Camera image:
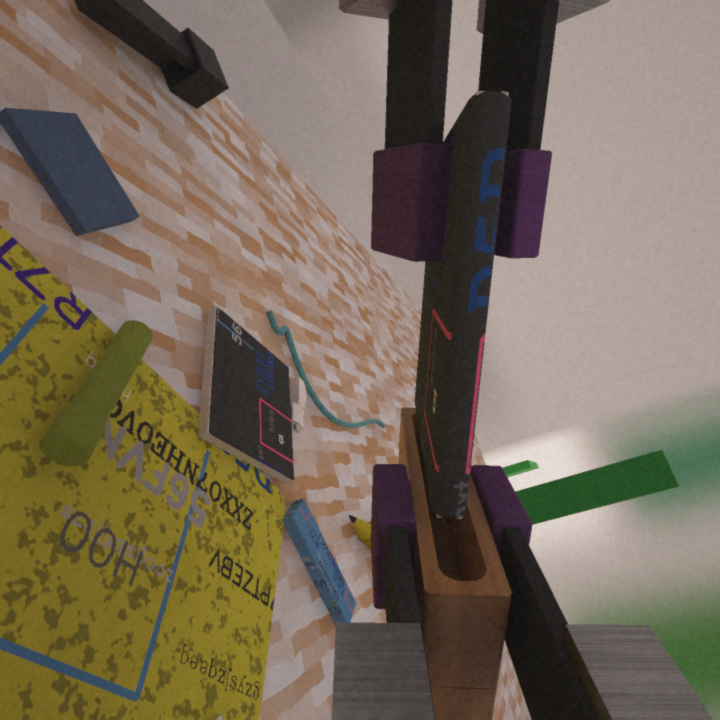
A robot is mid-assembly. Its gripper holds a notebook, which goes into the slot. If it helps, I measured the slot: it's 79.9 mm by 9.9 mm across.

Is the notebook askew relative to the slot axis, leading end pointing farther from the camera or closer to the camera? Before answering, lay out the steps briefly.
Leading end at [433, 445]
50 mm back along its center line: [449, 272]
If it were straight, that would be at [446, 274]
The difference has a component of 2.2 px farther from the camera
At about 0.57 px/mm, that's 2.2 / 0.57 = 3.9 mm
Its back end leans asin(3.9 / 50) = 4° that way, so its leading end points closer to the camera
=> Closer

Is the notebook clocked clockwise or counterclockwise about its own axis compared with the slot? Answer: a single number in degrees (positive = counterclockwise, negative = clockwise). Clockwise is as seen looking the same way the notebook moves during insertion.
-2

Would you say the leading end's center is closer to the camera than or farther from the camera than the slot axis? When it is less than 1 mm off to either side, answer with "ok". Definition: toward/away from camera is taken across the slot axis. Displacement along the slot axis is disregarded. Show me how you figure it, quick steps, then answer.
Leading end at [433, 445], slot at [439, 473]
Gap along the axis ≈ 3.1 mm
Pushed straight in, it lands at [432, 455]
Its miss has a component of 17.0 px farther from the camera
Scale that way ≈ 1.79 px/mm
Offset = 17.0 / 1.79 = 9.5 mm
=> Farther

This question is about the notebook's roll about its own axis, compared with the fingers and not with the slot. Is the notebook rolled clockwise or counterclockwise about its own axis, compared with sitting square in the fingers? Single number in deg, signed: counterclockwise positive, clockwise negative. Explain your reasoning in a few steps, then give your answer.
Across its leading end, its midline runs from [423, 445] to [443, 446]
Square in the fingers, that would run from [425, 447] to [442, 444]
So it's rolled about 24° clockwise
=> -24

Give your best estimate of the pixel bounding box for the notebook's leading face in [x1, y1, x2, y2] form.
[416, 402, 462, 518]

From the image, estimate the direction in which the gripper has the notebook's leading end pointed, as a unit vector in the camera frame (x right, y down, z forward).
[-0.04, 0.97, 0.25]

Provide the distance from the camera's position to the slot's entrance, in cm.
14.1 cm

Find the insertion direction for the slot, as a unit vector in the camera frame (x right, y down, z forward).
[-0.02, 0.95, 0.32]

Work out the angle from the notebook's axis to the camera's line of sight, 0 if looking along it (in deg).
66 degrees

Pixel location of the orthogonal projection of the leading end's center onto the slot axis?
[440, 463]

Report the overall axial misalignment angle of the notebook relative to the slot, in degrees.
4 degrees
